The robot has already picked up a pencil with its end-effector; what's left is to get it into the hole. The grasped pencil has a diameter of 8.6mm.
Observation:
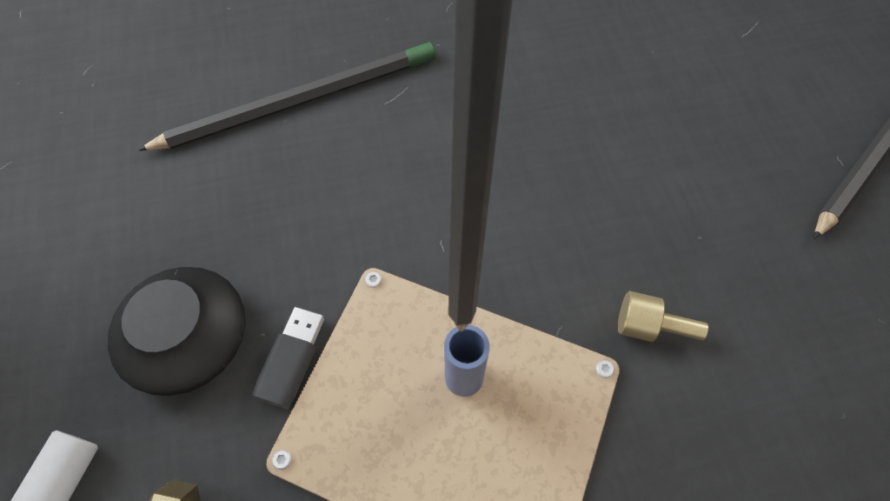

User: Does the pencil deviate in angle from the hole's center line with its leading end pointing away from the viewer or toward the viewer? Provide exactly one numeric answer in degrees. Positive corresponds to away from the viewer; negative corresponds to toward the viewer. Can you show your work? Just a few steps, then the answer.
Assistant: If it were straight, the pencil would be seen about 19° from end-on
It's seen about 24° from end-on
Its top leans 24 - 19 = 5° away from the viewer, so its leading end points toward the viewer
Answer: -5
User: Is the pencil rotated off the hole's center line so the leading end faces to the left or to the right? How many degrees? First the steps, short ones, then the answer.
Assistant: Leading end at [460, 331]
50 mm back along its center line: [466, 248]
If it were straight, that would be at [464, 265]
The difference has a component of 1.2 px to the right
At about 4.02 px/mm, that's 1.2 / 4.02 = 0.3 mm
Its top leans asin(0.3 / 50) = 0° that way
Answer: 0°
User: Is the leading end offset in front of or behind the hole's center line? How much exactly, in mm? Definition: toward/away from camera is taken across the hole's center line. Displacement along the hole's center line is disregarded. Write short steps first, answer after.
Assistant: Leading end at [460, 331], hole at [466, 346]
Gap along the axis ≈ 2.8 mm
Pushed straight in, it lands at [460, 334]
Its miss has a component of 11.5 px away from the viewer
Scale that way ≈ 2.97 px/mm
Offset = 11.5 / 2.97 = 3.9 mm
Answer: Behind, 3.9 mm
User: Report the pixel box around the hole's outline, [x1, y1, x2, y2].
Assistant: [449, 329, 484, 363]
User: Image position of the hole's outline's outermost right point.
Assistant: [484, 347]
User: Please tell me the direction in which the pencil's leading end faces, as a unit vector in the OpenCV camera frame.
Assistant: [-0.01, 0.53, 0.85]
